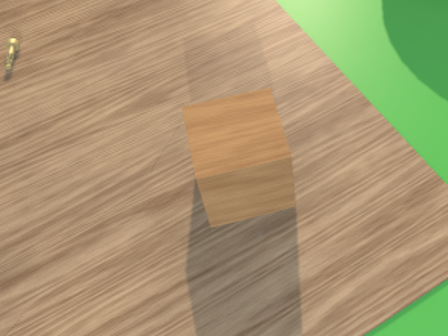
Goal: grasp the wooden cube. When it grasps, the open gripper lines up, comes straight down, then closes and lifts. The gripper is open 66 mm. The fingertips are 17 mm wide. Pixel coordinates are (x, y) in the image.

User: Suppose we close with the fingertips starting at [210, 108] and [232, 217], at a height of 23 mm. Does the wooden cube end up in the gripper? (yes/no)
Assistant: yes
